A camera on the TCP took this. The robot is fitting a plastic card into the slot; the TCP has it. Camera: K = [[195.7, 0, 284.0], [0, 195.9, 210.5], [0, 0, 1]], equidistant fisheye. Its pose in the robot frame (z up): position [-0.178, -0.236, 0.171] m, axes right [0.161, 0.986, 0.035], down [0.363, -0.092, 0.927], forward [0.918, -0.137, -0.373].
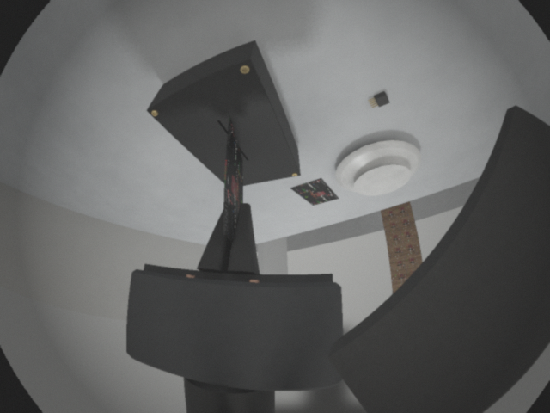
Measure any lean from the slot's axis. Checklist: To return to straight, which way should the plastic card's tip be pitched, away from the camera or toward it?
The tip should be pitched 2° toward the camera.

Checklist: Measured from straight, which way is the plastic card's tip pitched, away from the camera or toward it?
The tip is pitched 2° away from the camera.

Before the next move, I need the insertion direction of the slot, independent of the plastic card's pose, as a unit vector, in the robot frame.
[0.00, 0.00, -1.00]

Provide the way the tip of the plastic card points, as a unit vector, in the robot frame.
[0.00, -0.08, -1.00]

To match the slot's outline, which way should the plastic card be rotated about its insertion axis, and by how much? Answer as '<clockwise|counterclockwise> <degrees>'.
counterclockwise 16

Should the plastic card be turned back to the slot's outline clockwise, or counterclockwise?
counterclockwise

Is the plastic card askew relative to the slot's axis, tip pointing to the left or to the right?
left

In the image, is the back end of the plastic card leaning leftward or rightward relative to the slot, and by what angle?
Rightward, 4°
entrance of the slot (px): (234, 142)
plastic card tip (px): (236, 142)
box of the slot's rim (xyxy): [217, 120, 248, 160]
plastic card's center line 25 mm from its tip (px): (235, 166)
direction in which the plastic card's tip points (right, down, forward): [-0.11, -0.92, 0.38]
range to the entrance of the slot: 16.8 cm
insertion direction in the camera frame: [-0.04, -0.93, 0.37]
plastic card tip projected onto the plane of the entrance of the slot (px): (236, 141)
